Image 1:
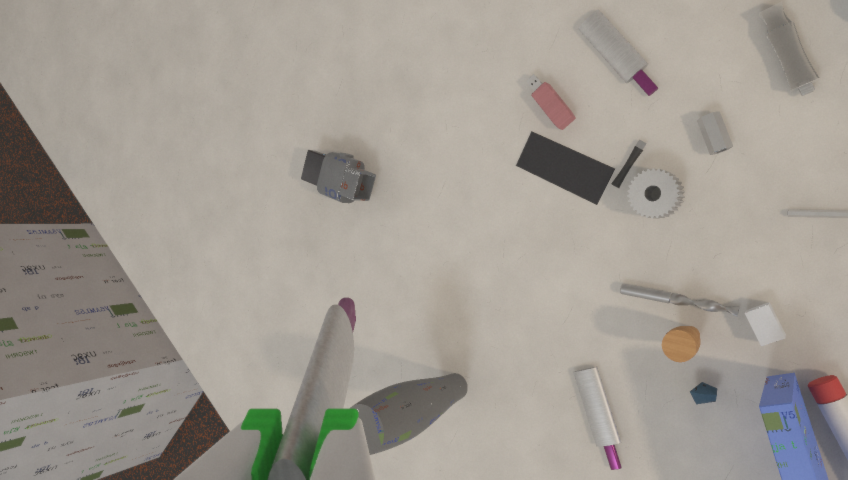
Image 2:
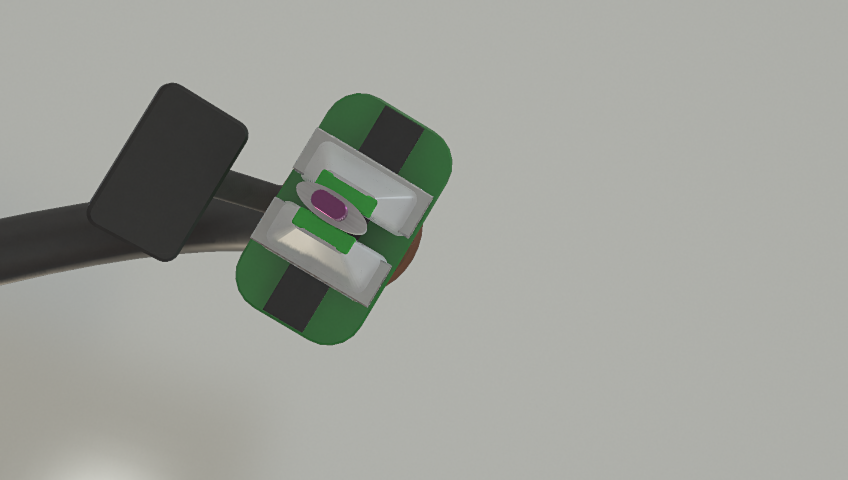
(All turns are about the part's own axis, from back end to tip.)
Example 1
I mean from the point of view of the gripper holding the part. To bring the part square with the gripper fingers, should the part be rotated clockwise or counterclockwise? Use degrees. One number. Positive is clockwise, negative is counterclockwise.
3

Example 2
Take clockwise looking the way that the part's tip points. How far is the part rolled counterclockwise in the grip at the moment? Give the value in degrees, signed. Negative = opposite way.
3

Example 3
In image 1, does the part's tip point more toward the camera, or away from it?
away
